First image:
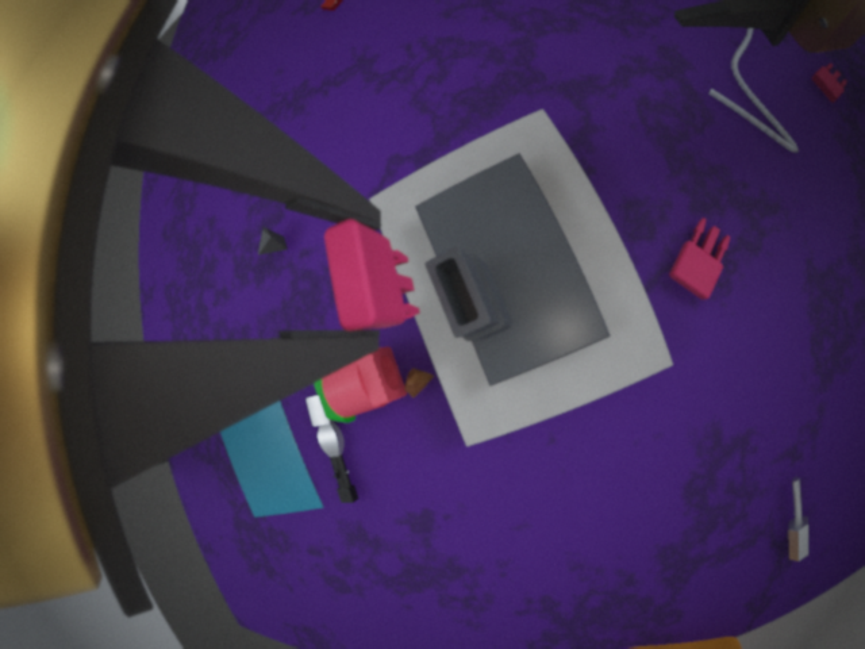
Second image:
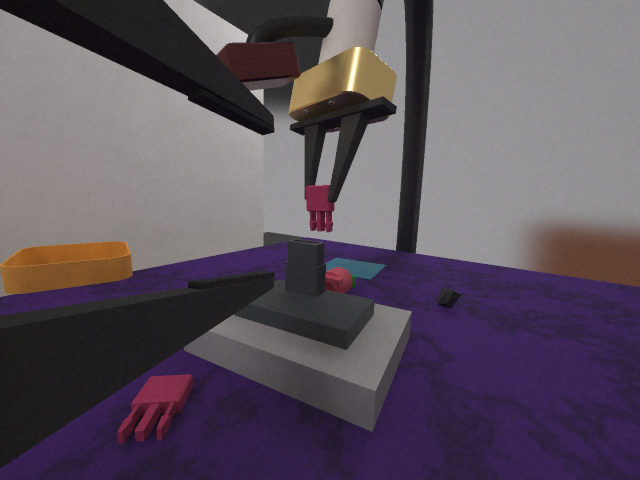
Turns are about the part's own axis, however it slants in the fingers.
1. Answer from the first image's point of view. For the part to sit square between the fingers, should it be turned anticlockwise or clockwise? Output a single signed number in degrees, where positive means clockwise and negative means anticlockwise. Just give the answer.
13
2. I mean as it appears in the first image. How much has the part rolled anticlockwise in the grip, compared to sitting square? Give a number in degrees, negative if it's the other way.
13
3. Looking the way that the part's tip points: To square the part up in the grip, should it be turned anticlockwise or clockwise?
Clockwise
